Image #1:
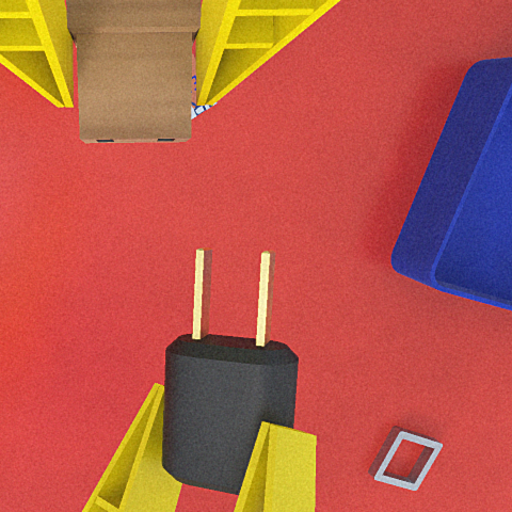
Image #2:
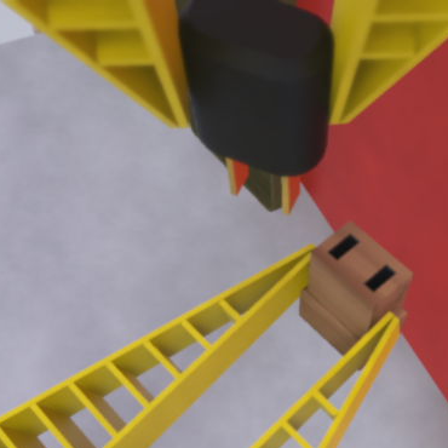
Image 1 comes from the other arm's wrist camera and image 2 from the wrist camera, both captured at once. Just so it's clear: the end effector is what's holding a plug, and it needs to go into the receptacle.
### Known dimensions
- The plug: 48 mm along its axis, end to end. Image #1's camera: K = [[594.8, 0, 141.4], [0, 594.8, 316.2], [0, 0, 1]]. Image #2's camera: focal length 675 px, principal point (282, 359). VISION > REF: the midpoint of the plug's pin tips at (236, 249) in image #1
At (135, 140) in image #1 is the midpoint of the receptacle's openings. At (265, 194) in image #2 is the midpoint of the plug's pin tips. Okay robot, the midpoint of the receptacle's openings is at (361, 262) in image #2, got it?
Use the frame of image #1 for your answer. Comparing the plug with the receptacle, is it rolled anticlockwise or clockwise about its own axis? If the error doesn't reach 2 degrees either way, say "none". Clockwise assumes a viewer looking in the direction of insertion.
anticlockwise

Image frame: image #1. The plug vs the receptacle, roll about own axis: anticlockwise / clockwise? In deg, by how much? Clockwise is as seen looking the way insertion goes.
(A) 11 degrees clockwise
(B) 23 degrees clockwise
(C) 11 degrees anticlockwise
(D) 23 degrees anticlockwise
D

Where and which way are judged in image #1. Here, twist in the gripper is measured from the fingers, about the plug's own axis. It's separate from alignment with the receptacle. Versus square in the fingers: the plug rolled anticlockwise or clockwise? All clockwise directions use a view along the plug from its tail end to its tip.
clockwise

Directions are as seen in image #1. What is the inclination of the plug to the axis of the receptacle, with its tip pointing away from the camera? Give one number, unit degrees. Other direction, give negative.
4

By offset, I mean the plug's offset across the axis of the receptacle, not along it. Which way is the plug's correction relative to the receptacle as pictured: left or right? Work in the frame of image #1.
Left

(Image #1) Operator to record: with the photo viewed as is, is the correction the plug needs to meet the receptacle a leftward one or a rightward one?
Leftward

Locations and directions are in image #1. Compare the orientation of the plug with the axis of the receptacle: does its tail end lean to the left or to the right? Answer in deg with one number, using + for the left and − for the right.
2

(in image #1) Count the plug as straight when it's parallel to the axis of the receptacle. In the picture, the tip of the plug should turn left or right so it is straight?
left

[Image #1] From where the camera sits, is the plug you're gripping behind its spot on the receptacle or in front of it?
In front

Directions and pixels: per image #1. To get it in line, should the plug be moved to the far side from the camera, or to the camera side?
To the far side from the camera, 13.1 mm.
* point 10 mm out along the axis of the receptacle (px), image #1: (136, 189)
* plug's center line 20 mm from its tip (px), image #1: (230, 349)
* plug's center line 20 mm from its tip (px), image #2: (261, 136)
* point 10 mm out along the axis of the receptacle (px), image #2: (366, 239)
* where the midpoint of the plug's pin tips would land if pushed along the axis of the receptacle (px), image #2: (267, 248)
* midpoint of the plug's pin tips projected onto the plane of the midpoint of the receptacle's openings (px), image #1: (238, 134)

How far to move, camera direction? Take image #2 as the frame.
1.8 mm toward the camera.

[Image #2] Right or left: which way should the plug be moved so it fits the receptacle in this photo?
right

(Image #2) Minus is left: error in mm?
-24.2 mm
